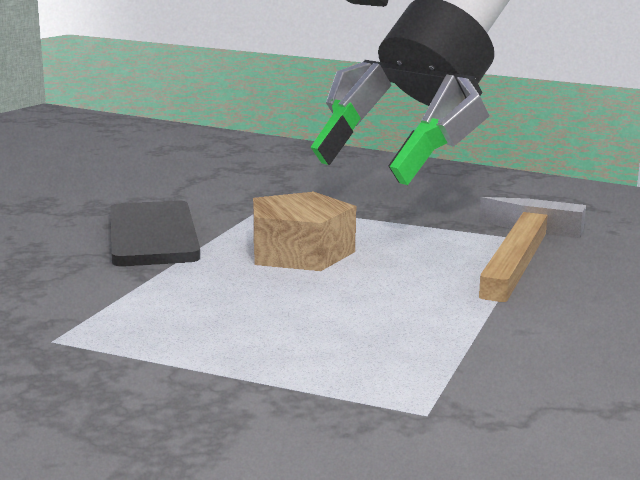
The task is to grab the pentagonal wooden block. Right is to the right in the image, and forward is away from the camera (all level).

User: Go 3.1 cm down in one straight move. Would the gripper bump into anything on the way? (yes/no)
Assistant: no
